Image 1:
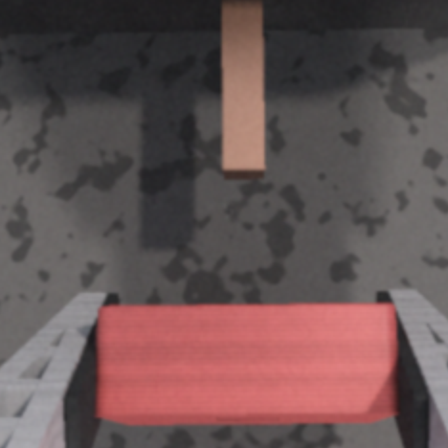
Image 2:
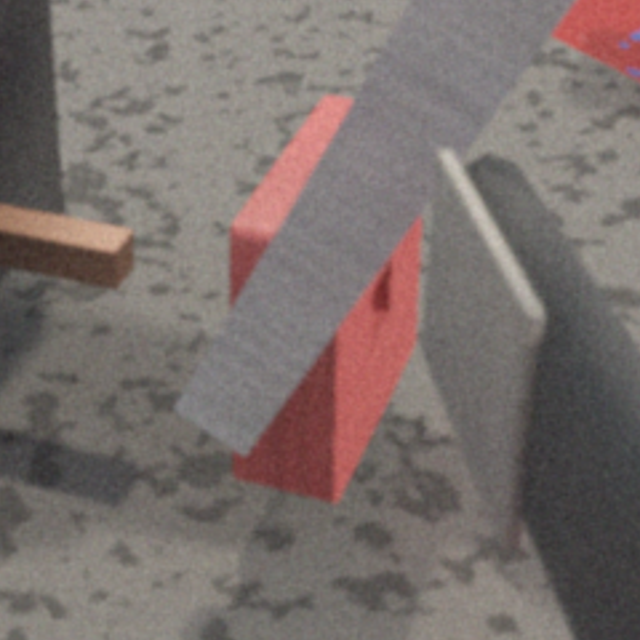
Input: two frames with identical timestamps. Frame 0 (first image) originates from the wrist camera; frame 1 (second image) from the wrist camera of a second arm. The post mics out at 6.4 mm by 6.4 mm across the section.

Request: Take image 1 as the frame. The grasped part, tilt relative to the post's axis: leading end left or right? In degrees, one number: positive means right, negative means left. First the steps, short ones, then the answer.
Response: Leading end at (247, 322)
10 mm back along its center line: (248, 391)
If it were straight, that would be at (247, 391)
The difference has a component of 0.1 px right
At about 6.86 px/mm, that's 0.1 / 6.86 = 0.0 mm
Its tail end leans asin(0.0 / 10) = 0° that way
So: 0
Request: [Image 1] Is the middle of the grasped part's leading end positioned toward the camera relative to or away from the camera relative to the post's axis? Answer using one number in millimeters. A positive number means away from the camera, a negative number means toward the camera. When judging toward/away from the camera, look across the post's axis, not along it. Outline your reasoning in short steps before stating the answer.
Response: Image 1: leading end at (247, 322), post at (244, 174)
Image 2: leading end at (280, 282), post at (124, 260)
Let g be the gap along the axis, d the offset away from image 1's camera, and s the offset to the right in image 1
s ≈ 0.3 mm
In image 1 it looks 21.9 mm out along the axis: 0.97 g + 0.25 d = 21.9
In image 2 it looks -1.2 mm across the axis (down is positive): 0.83 d - 0.56 s = -1.2
Solving: g = 22.9 mm, d = -1.2 mm
So: -1.2
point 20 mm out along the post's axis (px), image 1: (245, 303)
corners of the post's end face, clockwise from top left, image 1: (222, 169), (264, 168), (264, 179), (224, 179)
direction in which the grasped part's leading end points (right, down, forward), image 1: [-0.01, -0.96, 0.27]
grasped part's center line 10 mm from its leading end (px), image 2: (352, 296)
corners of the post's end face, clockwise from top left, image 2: (132, 229), (134, 268), (116, 290), (114, 252)
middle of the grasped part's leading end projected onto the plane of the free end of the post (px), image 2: (125, 251)
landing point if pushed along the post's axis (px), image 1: (245, 172)
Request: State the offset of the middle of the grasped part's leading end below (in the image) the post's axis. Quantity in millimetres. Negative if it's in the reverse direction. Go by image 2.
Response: -1.2
